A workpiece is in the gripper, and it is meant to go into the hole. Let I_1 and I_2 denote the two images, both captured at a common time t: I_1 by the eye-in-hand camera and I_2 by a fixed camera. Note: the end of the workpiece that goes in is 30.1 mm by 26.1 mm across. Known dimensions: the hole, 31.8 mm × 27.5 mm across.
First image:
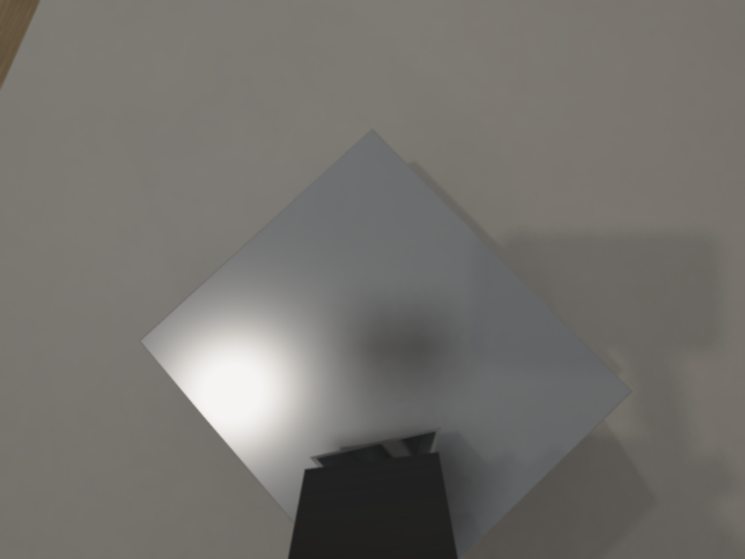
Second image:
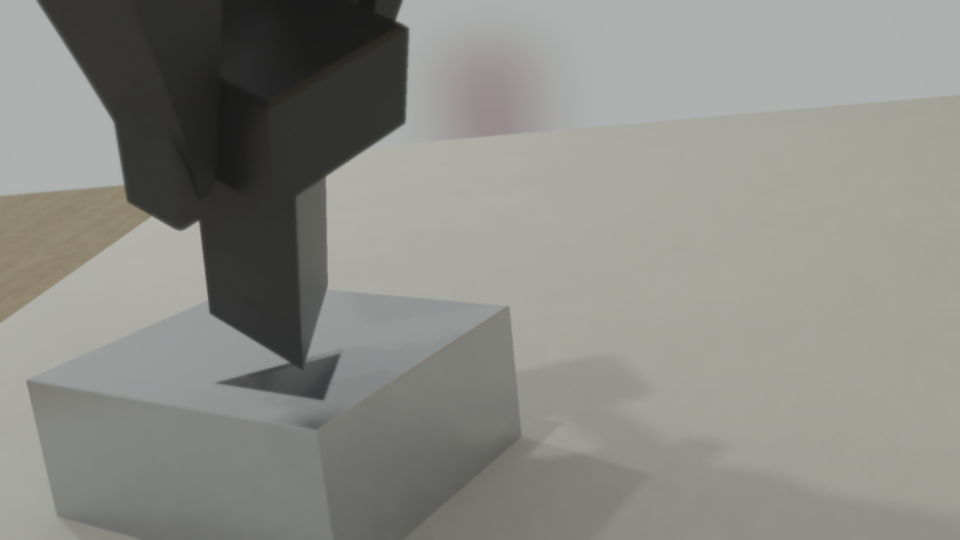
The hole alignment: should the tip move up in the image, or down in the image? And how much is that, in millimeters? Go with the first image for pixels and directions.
1 mm down
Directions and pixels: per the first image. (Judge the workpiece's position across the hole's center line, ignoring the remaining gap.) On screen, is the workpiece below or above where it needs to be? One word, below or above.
above
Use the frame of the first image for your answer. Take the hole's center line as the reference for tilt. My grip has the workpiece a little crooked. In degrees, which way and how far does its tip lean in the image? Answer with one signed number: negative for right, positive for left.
2.3°
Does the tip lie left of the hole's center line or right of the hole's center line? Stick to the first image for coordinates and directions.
Left
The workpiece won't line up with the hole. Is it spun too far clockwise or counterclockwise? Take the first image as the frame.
It's spun 4.7° too far clockwise.
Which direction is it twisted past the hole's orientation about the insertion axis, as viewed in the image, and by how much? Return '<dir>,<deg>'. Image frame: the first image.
clockwise,4.7
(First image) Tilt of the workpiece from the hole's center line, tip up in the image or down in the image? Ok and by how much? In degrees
26.2 deg up
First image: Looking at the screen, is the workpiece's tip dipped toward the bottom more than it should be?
No
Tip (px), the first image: (377, 491)
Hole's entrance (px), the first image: (384, 481)
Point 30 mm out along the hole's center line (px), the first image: (380, 521)
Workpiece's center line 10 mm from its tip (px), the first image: (377, 525)
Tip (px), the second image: (280, 321)
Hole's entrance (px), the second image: (294, 376)
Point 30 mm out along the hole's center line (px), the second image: (276, 259)
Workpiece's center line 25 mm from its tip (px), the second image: (275, 242)
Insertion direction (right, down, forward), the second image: [0.10, 0.96, 0.28]
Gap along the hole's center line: 14 mm
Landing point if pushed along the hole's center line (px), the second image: (288, 375)
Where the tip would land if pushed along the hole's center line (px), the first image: (379, 476)
